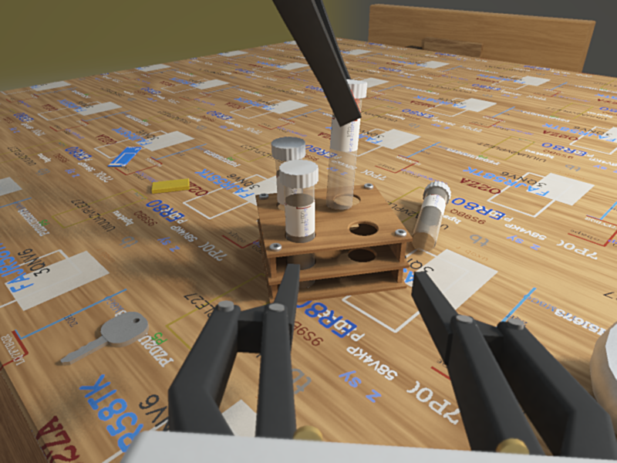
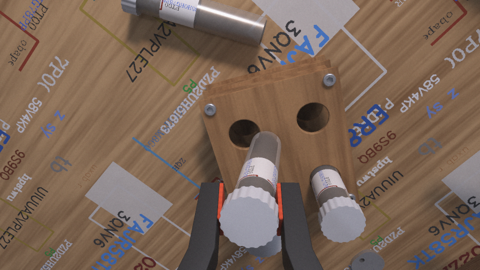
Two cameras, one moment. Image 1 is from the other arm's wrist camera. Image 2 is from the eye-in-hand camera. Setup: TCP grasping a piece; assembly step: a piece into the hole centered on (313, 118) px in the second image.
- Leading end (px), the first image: [338, 206]
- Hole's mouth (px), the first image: [363, 227]
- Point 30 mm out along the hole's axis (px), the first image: [365, 182]
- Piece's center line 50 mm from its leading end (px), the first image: [345, 129]
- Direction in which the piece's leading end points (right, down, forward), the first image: [-0.05, 0.91, 0.41]
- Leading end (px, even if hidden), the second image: [266, 144]
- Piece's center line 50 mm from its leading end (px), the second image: [256, 186]
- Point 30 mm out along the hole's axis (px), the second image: [323, 140]
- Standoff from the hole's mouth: 1.2 mm
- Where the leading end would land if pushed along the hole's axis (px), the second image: [266, 143]
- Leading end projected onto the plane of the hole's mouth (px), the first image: [338, 207]
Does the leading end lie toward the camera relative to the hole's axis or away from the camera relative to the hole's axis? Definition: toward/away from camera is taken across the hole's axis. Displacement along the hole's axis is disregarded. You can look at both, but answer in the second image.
Away
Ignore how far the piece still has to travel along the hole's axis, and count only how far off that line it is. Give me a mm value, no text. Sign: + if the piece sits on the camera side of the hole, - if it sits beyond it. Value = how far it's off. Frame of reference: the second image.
-7.1
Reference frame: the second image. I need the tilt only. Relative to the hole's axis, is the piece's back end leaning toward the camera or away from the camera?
Toward
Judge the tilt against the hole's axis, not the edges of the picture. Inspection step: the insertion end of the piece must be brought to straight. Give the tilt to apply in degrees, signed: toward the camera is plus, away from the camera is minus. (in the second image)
5°
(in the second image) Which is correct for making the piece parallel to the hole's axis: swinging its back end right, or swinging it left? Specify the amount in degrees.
Right, 6 deg
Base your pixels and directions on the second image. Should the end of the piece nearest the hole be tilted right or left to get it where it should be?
left
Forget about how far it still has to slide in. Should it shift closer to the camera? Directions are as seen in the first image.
Yes
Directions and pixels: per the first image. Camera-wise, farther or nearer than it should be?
Farther
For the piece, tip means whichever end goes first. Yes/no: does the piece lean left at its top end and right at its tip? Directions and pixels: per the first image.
no
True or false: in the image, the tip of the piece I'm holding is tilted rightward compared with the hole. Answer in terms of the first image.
False
